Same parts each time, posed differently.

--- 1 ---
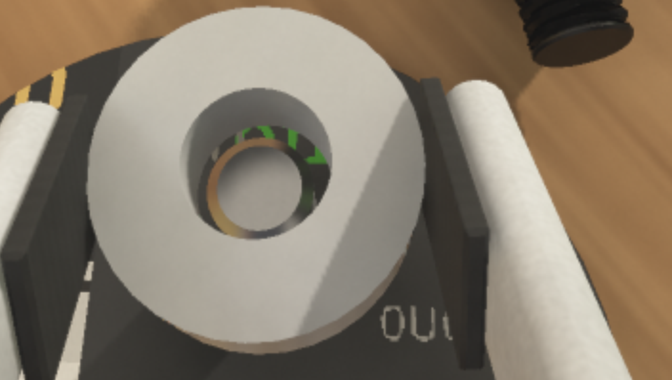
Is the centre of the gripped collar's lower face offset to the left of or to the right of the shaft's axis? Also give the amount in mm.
1 mm right
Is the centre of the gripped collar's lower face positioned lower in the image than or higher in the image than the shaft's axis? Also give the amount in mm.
1 mm lower
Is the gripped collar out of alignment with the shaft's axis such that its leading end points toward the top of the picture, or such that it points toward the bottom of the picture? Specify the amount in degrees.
0°
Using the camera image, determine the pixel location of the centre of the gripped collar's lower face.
(265, 191)
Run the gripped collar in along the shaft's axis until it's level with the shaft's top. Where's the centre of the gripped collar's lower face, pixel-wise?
(266, 194)

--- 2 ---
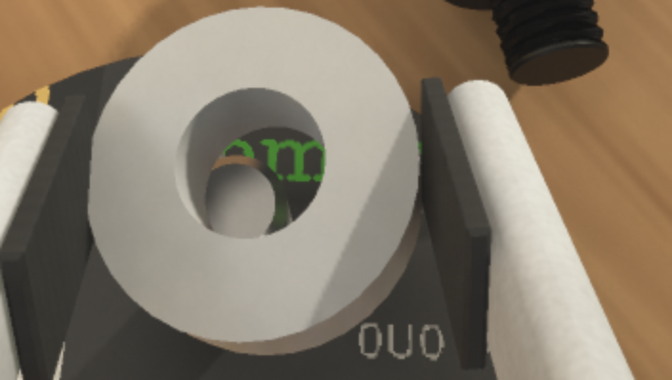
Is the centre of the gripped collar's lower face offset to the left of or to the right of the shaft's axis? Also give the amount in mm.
5 mm right
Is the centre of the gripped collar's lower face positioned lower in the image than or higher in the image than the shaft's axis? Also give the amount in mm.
0 mm
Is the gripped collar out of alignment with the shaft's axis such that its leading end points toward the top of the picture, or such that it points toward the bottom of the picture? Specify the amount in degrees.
0°
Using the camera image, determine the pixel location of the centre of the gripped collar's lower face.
(272, 192)
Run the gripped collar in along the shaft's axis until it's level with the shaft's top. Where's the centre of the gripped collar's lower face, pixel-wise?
(274, 200)

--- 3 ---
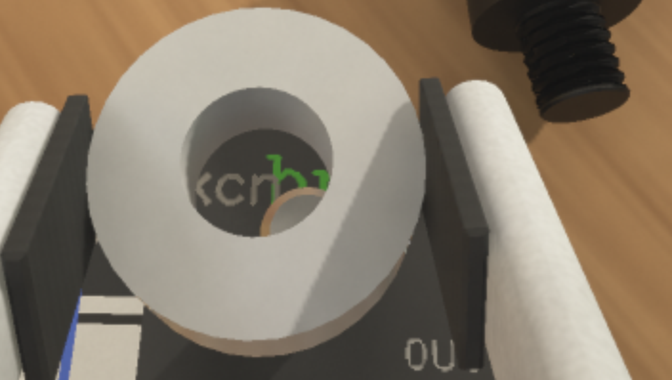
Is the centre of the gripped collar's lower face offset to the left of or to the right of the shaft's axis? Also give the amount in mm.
5 mm left
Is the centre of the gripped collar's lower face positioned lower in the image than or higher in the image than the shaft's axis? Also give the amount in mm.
0 mm
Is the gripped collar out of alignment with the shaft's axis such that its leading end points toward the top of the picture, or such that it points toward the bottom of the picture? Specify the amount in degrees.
0°
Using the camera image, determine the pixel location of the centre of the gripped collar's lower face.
(263, 194)
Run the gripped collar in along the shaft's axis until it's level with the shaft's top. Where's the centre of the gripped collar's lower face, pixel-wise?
(271, 233)

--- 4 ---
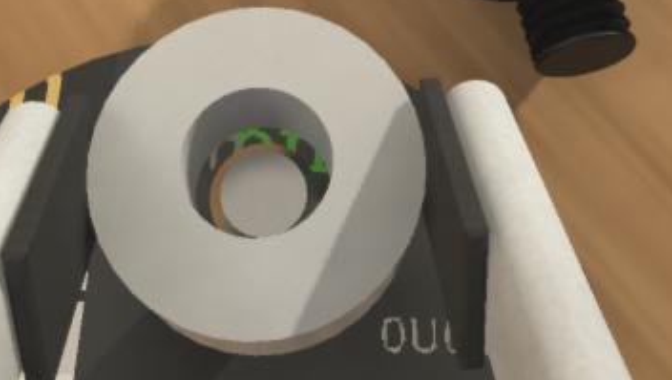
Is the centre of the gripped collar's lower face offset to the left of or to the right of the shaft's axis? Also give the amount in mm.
0 mm
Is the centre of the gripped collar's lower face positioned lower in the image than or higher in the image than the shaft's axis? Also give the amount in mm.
0 mm
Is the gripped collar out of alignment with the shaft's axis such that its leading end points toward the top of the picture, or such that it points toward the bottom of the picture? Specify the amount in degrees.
0°
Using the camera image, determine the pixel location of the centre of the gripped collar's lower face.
(263, 193)
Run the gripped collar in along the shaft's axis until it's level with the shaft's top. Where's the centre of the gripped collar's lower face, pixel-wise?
(263, 193)

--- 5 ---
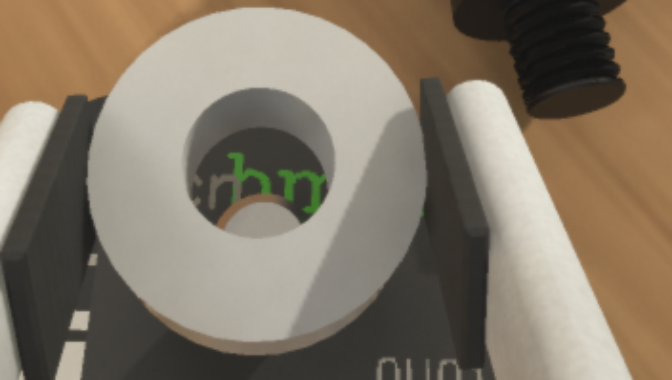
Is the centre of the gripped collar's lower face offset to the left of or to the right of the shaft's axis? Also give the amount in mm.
0 mm
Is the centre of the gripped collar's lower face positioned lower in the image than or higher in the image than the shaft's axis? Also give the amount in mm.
5 mm higher
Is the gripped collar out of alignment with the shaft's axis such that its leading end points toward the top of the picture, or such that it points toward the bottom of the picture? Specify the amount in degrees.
0°
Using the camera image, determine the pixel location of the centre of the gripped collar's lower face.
(260, 193)
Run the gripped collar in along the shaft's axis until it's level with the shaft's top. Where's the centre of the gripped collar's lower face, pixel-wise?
(262, 205)

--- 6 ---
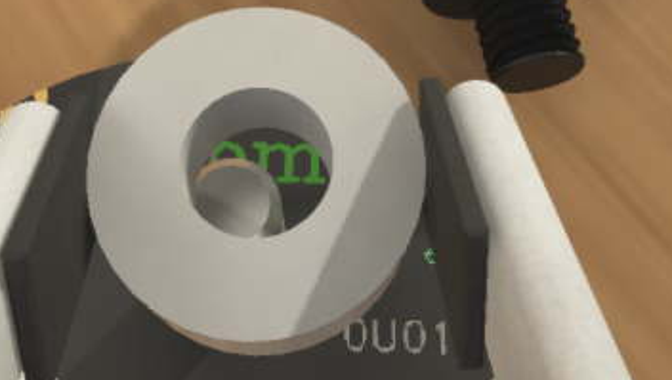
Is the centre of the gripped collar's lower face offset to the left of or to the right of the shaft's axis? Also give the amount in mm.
5 mm right
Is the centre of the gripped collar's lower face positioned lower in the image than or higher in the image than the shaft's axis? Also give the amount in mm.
1 mm lower
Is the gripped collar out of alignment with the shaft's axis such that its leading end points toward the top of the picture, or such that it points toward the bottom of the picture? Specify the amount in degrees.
0°
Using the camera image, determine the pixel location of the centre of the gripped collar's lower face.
(263, 193)
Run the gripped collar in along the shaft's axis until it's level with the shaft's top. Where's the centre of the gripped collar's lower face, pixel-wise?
(267, 213)

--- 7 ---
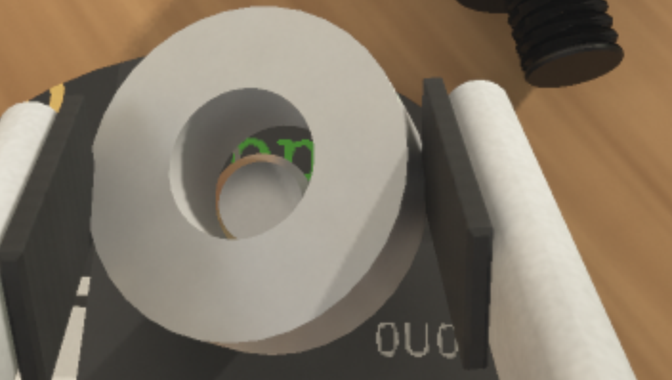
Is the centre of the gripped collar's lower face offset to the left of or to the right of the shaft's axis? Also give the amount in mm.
3 mm right
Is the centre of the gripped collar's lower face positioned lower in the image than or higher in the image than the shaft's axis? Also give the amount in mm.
0 mm
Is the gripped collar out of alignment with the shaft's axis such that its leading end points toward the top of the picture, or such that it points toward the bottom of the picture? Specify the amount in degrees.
1° up
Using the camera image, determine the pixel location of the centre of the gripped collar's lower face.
(279, 191)
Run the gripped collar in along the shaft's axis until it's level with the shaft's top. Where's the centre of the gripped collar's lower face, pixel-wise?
(281, 201)

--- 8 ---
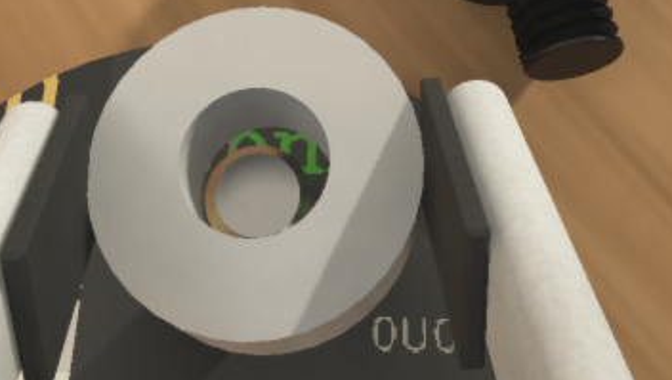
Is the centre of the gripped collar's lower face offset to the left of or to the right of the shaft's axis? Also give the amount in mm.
1 mm right
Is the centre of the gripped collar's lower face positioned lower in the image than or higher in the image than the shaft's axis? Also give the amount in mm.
0 mm
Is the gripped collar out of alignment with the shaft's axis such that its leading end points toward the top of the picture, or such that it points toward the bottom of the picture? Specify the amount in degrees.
0°
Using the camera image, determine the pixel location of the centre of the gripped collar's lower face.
(268, 192)
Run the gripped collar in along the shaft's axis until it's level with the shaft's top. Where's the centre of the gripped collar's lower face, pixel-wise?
(269, 197)
